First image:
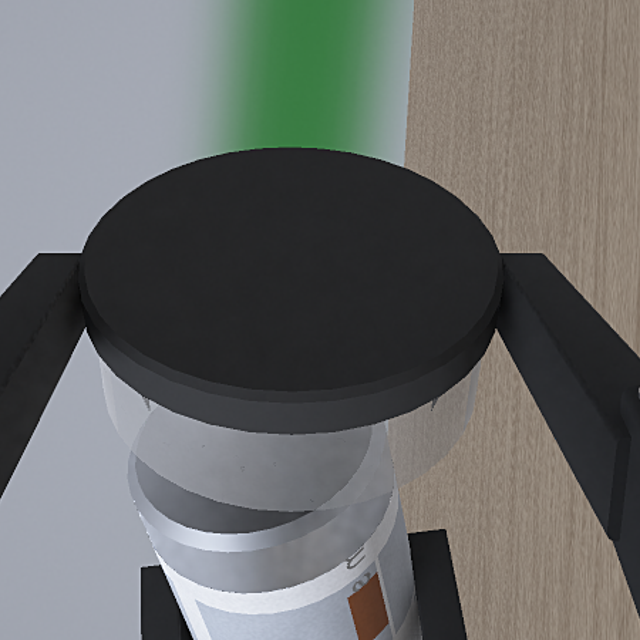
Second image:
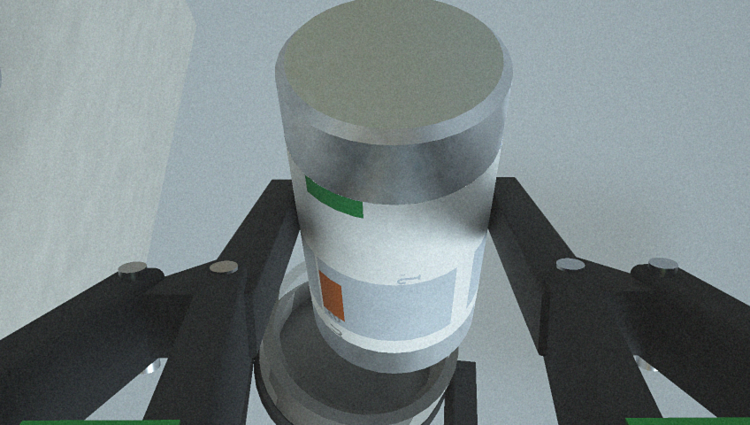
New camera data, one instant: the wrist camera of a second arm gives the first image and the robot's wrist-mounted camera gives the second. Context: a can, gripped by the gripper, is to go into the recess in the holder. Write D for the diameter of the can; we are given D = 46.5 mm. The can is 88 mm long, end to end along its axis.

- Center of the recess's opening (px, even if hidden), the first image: [290, 367]
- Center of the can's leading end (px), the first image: [252, 435]
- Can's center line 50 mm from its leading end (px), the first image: [304, 602]
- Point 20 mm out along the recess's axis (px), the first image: [289, 451]
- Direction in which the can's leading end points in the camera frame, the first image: [-0.20, -0.77, -0.61]
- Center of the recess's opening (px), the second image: [362, 329]
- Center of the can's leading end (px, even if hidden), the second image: [393, 303]
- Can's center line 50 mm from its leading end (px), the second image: [393, 187]
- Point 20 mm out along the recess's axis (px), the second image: [373, 294]
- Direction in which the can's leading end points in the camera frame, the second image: [0.02, 0.66, 0.75]
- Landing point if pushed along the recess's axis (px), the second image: [383, 331]
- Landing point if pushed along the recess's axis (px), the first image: [250, 367]
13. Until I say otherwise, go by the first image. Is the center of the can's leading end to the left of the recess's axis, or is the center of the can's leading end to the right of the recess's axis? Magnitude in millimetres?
Left, 6.6 mm
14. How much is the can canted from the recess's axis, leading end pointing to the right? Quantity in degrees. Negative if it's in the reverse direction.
-11
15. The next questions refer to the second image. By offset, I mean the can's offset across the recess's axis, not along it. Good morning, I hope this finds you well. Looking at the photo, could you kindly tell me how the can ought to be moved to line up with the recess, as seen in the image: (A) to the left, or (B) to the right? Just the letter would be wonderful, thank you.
A
